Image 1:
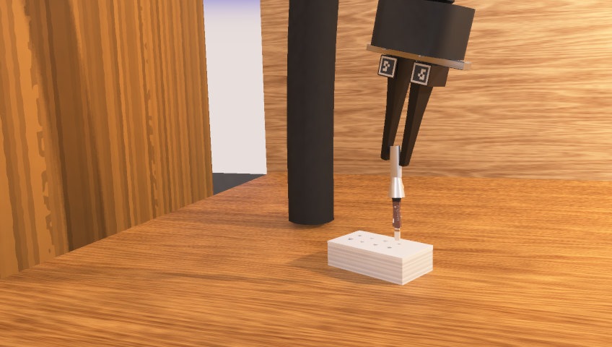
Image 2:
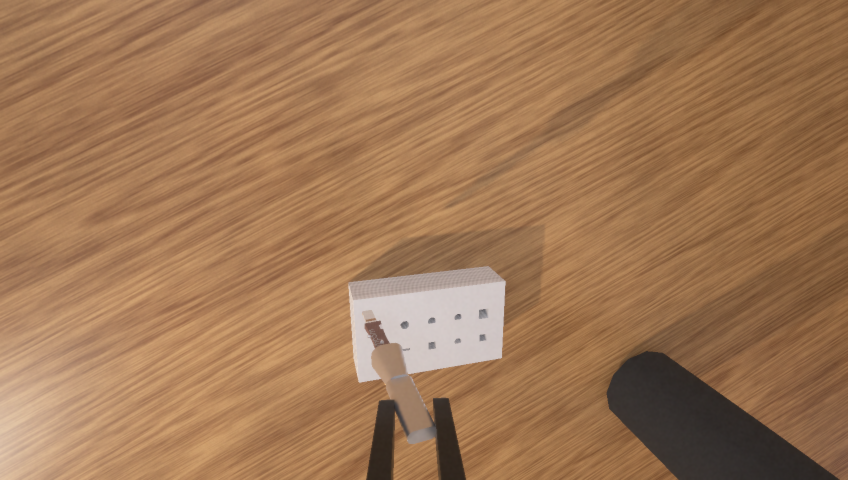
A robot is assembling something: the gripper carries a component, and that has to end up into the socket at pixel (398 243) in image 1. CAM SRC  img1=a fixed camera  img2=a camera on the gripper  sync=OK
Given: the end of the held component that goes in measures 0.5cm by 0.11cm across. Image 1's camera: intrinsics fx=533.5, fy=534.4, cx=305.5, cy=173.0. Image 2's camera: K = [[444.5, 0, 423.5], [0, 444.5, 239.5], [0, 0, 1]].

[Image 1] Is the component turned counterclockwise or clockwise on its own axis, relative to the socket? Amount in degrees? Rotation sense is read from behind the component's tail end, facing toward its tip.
Unclear from this view: somewhere between 18° clockwise and 13° counterclockwise. I'd look again from closer, or from another side.

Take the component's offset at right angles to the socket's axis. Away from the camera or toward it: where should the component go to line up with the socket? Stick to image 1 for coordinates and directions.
Away from it

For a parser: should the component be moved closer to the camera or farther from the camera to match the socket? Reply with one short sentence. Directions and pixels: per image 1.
It should be moved farther from the camera.

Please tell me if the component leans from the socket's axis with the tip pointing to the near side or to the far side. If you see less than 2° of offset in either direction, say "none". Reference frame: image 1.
near side

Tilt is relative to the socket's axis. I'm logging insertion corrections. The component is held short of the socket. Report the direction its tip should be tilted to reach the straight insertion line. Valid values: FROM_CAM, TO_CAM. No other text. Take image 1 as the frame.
FROM_CAM

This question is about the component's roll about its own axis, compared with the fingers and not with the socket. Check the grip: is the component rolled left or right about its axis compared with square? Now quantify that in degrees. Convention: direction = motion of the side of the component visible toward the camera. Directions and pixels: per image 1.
Hard to tell from this view: probably between 24° left and 7° right. A closer look or another angle would help.
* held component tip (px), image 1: [397, 240]
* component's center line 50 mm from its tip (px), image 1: [396, 182]
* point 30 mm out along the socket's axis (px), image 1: [398, 212]
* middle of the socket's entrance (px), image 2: [405, 349]
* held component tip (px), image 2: [366, 311]
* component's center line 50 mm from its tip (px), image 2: [395, 375]
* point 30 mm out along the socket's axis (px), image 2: [419, 381]
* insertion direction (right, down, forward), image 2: [-0.26, -0.30, 0.92]
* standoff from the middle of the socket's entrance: 15 mm
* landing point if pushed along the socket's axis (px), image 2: [362, 298]
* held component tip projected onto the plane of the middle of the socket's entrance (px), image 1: [397, 257]
